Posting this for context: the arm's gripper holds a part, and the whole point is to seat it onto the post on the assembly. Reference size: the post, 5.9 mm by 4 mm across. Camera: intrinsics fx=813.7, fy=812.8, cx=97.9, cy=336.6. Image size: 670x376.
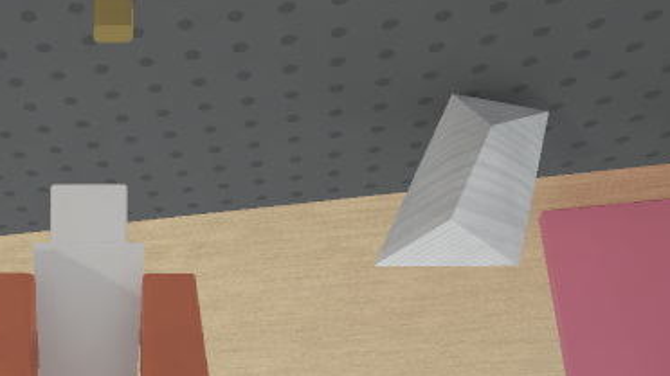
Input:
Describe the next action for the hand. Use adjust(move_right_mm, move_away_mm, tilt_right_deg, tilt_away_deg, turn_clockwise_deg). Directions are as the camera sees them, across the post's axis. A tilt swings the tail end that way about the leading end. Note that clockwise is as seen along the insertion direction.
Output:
adjust(3.4, -6.4, 0, -16, 0)

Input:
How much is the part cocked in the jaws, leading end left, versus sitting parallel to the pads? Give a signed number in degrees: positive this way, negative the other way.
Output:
0

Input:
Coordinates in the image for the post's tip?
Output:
(113, 33)

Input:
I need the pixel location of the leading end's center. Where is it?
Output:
(89, 190)

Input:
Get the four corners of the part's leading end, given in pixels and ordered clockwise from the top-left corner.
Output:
(50, 183), (127, 183), (126, 196), (54, 196)

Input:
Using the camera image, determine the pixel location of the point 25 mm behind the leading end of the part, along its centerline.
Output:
(89, 359)

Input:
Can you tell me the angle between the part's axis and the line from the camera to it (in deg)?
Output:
78 degrees

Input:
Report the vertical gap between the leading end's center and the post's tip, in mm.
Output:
23 mm

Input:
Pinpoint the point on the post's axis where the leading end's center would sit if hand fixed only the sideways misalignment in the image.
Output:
(113, 168)

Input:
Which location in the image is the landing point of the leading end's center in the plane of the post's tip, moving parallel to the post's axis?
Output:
(90, 60)

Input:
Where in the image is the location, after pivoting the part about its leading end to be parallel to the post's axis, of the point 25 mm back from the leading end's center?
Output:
(88, 352)
